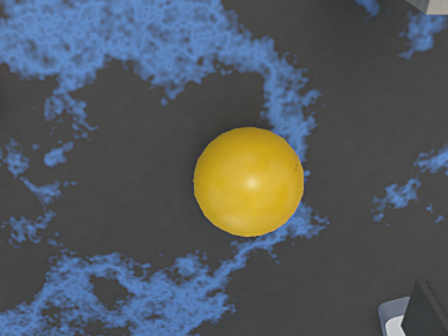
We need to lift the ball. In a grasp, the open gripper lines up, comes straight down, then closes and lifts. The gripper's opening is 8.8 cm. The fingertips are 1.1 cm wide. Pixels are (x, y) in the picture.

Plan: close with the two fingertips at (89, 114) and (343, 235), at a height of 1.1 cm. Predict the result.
It's held firmly, and lifts cleanly.
